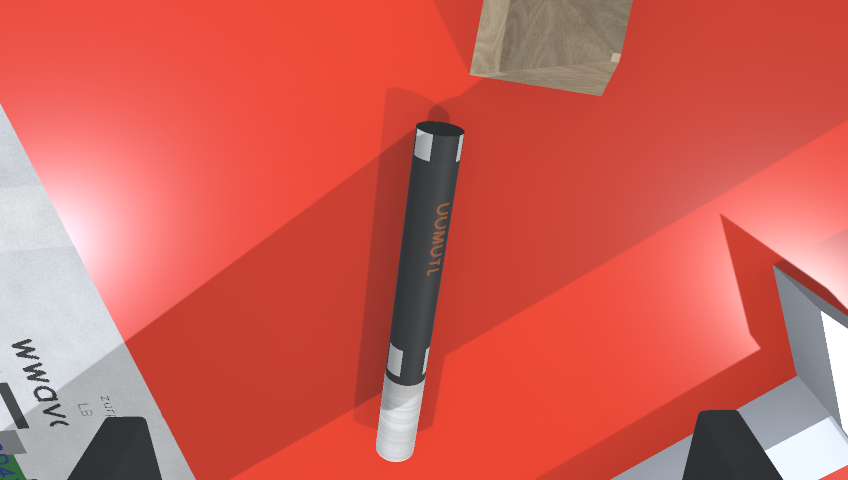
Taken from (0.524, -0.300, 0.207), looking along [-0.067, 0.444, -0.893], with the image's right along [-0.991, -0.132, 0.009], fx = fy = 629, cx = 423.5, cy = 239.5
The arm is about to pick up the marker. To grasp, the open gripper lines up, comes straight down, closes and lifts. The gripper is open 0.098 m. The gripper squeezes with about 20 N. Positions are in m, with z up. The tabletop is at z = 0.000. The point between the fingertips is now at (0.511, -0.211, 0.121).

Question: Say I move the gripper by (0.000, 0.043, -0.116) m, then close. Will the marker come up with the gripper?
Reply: Yes

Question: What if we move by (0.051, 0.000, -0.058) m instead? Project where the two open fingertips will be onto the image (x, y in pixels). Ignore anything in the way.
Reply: (43, 280) and (416, 276)
